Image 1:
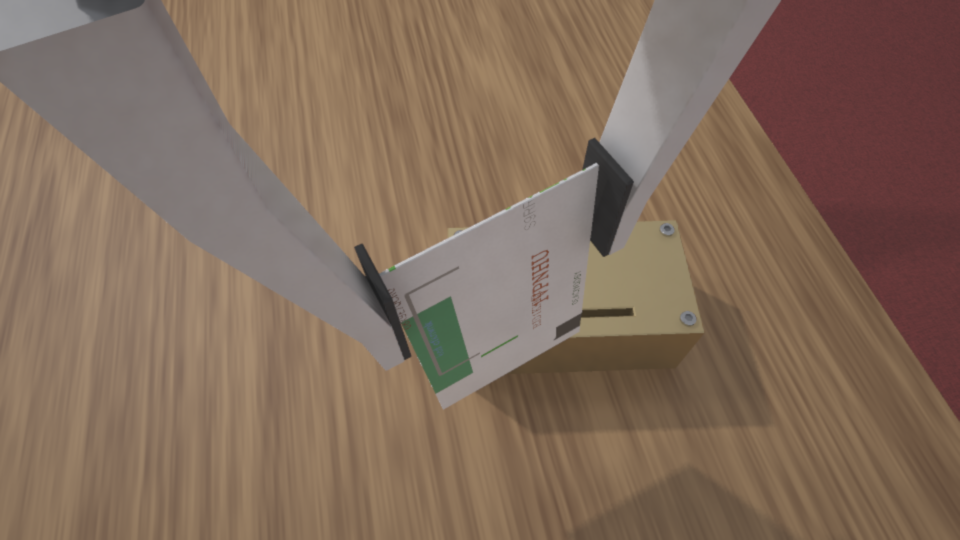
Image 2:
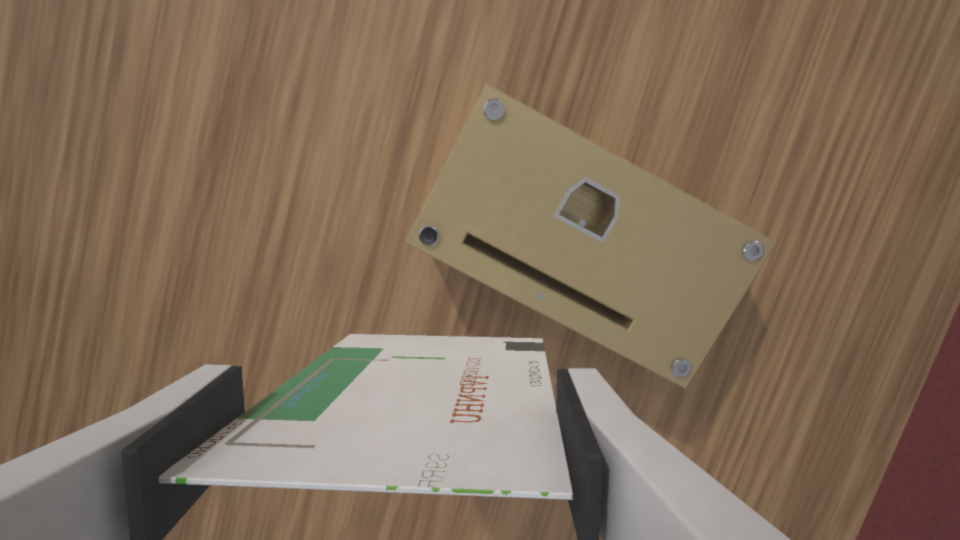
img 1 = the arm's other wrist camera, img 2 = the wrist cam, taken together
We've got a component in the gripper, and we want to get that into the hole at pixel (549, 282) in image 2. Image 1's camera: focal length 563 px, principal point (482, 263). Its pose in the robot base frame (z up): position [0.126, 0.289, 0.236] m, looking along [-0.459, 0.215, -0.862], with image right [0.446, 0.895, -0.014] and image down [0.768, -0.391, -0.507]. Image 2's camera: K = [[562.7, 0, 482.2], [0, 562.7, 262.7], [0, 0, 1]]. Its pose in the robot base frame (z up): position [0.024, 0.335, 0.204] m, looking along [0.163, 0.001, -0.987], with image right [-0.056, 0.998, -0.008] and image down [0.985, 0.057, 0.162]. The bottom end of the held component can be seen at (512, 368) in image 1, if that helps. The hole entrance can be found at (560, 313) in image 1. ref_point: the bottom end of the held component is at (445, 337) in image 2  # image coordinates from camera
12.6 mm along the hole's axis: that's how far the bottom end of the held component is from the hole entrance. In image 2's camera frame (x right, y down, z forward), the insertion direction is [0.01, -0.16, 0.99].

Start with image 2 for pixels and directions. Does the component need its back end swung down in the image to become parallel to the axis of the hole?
Yes

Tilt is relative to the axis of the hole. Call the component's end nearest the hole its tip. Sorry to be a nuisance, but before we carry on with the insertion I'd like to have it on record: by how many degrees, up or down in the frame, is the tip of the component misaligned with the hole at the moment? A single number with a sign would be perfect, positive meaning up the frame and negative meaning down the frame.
-4°
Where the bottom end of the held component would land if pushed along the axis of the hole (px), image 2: (448, 325)
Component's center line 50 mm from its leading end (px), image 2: (412, 396)
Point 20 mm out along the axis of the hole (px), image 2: (557, 297)
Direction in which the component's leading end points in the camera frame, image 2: [0.06, -0.09, 0.99]
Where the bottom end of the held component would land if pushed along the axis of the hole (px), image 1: (511, 380)

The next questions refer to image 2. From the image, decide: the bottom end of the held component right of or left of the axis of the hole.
Left

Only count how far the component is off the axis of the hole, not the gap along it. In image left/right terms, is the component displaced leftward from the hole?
Yes
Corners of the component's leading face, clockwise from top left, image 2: (355, 333), (537, 338), (537, 341), (355, 337)

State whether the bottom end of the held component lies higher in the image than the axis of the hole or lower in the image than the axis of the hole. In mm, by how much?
Lower, 13.3 mm

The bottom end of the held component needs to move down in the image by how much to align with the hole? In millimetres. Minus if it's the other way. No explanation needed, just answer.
-13.3

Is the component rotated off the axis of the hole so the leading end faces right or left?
Right

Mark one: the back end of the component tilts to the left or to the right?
left

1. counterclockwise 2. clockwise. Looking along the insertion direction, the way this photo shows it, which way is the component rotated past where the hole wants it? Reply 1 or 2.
1

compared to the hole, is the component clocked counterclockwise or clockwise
counterclockwise

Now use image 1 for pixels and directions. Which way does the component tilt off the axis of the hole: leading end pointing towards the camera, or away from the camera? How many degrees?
Towards, 1°
